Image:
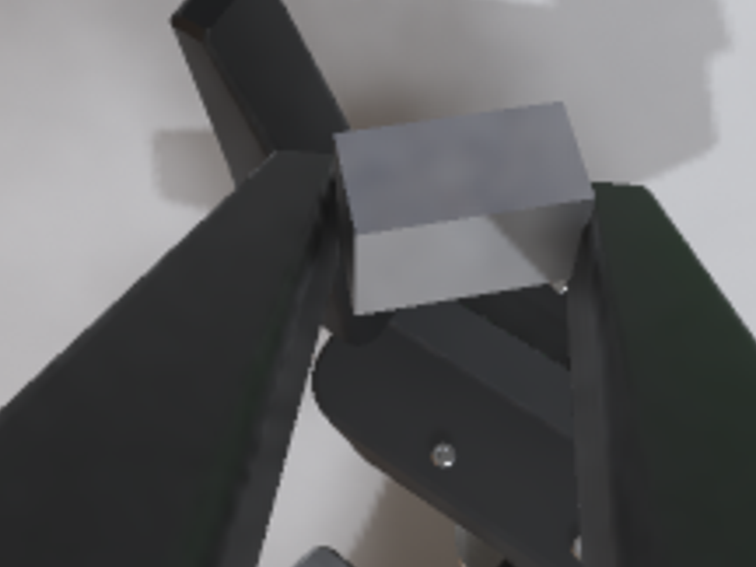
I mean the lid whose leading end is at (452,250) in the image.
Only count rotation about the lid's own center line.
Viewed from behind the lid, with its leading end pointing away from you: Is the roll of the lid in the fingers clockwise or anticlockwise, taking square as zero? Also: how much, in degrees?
18° anticlockwise

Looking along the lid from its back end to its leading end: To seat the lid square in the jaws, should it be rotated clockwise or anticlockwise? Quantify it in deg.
18° clockwise

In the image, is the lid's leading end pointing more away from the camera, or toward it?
away
